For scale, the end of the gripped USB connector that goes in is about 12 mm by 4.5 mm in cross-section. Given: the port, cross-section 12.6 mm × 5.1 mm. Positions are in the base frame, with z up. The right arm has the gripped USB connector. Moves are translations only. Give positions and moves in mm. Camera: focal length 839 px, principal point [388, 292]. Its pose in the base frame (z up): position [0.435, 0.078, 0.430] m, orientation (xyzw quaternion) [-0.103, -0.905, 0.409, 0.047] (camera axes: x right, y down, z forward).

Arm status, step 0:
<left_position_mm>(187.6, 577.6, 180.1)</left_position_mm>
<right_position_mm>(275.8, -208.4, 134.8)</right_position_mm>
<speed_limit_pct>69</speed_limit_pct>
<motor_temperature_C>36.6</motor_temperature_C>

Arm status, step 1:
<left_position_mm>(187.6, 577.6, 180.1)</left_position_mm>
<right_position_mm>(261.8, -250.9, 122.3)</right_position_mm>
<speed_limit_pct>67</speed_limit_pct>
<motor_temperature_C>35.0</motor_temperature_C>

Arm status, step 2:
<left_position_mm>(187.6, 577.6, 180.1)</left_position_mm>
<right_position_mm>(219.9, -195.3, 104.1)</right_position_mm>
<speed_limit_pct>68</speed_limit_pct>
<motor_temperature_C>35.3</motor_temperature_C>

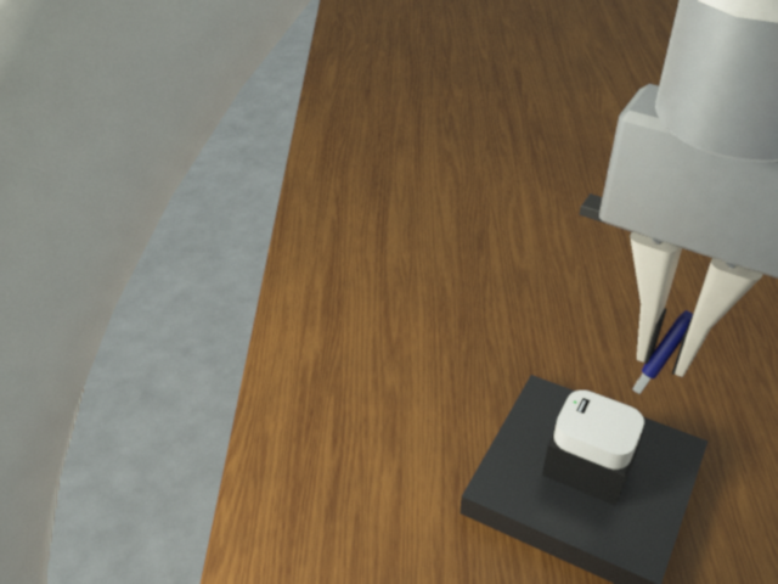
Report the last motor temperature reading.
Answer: 35.3 C
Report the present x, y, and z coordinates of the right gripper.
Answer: (219.9, -195.3, 104.1)
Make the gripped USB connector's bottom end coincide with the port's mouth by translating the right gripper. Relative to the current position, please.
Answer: (14.1, -27.0, -41.2)
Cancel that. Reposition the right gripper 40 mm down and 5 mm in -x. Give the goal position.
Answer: (214.9, -195.3, 64.1)
